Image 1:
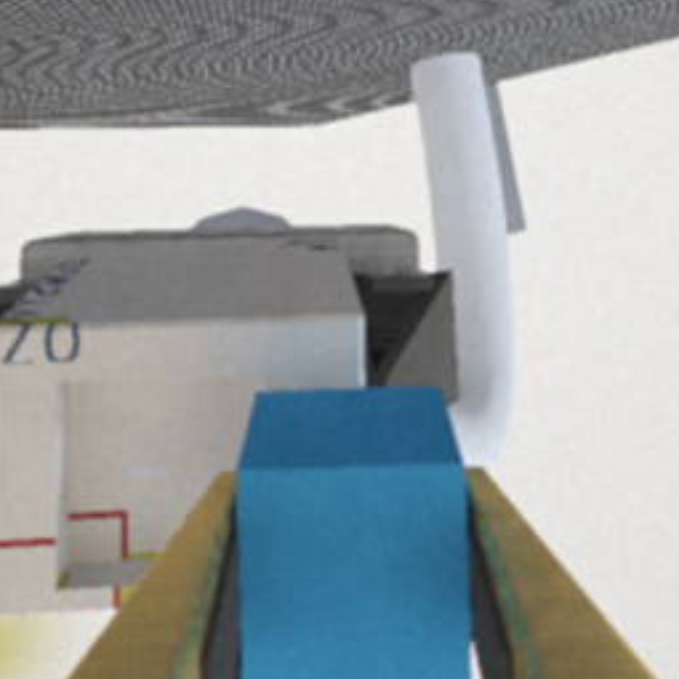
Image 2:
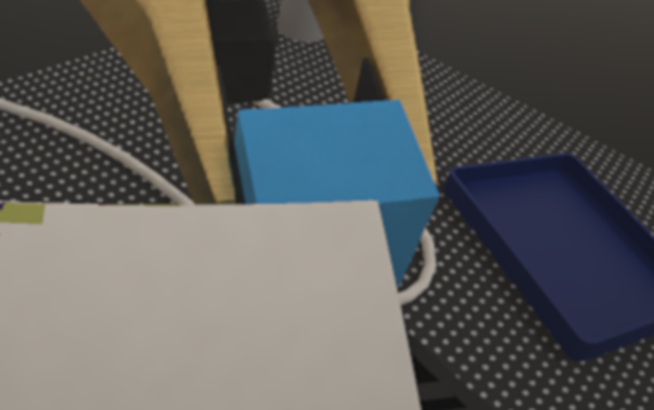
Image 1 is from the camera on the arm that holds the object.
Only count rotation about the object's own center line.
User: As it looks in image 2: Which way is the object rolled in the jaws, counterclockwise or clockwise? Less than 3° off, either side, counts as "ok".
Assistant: ok
